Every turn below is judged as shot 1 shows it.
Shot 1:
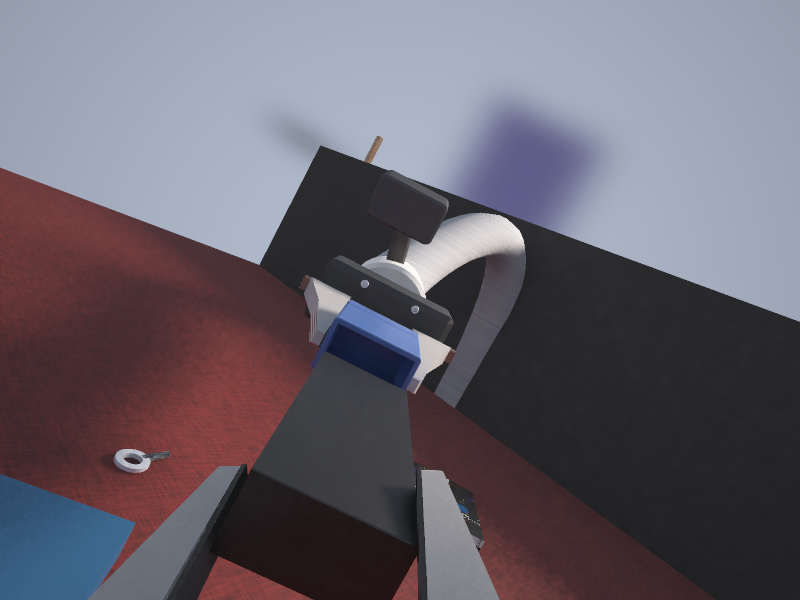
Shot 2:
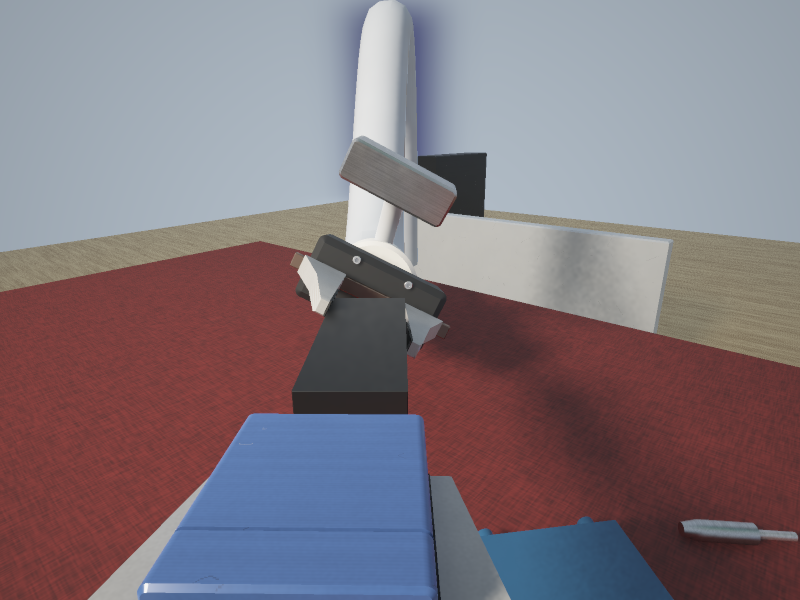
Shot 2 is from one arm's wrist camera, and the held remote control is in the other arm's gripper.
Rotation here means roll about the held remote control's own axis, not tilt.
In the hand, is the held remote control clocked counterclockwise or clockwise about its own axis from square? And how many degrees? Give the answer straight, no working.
26.5° clockwise
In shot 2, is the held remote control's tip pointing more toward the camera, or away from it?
toward
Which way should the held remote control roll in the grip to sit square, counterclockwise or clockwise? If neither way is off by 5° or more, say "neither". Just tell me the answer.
counterclockwise
